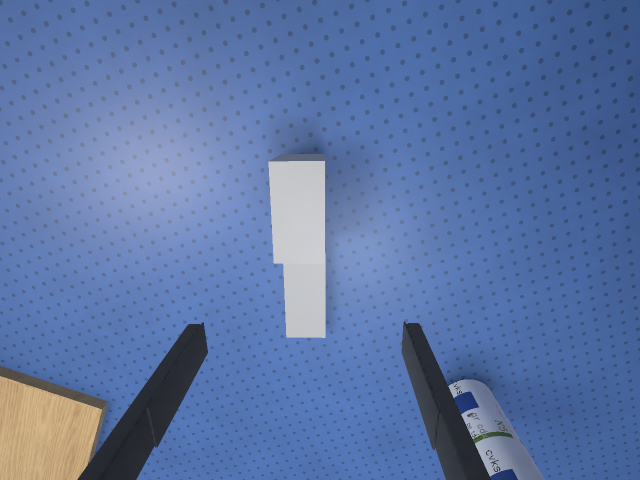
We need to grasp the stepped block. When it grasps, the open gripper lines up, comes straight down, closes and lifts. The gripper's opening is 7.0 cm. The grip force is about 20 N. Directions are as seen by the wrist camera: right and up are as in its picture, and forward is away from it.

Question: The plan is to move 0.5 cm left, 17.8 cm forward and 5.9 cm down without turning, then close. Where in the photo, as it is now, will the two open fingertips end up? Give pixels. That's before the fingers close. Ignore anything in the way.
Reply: [268, 345] and [347, 345]

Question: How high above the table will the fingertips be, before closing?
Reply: 3.4 cm

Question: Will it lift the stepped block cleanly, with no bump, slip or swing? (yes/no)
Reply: no

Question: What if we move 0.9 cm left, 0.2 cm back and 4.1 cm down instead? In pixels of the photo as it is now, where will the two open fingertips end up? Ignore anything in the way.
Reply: [178, 453] and [377, 454]

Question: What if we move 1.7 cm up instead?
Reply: [206, 289] and [402, 288]

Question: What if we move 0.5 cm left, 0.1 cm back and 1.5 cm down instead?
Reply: [190, 381] and [388, 381]

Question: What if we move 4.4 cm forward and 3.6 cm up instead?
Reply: [236, 237] and [380, 235]
